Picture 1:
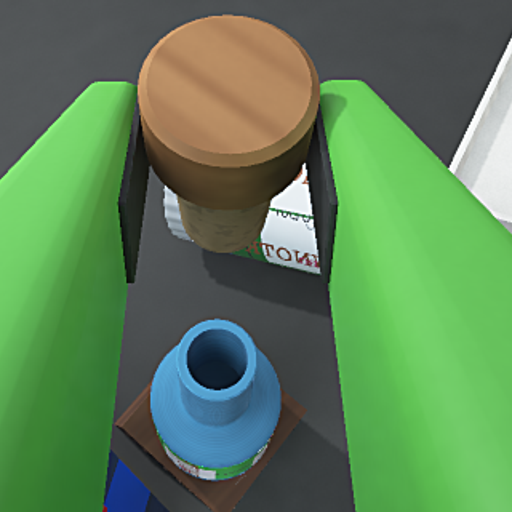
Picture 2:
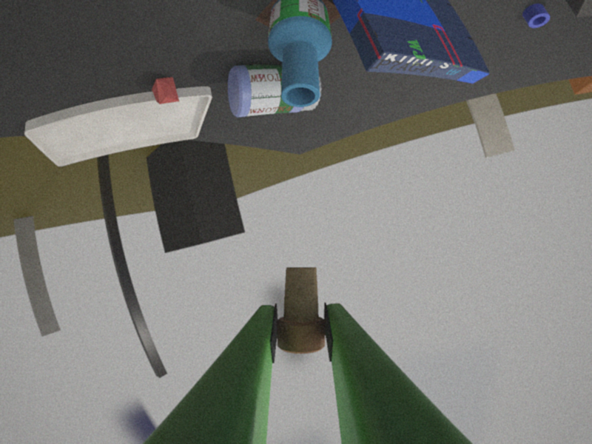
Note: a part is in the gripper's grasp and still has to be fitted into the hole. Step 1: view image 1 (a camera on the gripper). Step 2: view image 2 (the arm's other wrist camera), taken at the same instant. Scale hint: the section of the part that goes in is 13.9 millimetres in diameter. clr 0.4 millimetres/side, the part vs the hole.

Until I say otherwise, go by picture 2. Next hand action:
It's lined up and straight, so guide it straight in.
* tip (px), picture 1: [223, 213]
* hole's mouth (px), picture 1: [217, 358]
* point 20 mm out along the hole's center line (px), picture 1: [218, 335]
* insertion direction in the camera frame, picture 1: [0.00, 0.48, 0.88]
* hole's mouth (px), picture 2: [300, 96]
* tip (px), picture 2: [301, 267]
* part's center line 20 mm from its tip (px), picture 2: [301, 316]
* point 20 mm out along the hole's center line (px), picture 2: [300, 129]
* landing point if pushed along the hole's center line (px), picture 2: [300, 96]
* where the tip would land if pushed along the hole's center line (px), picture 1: [217, 358]
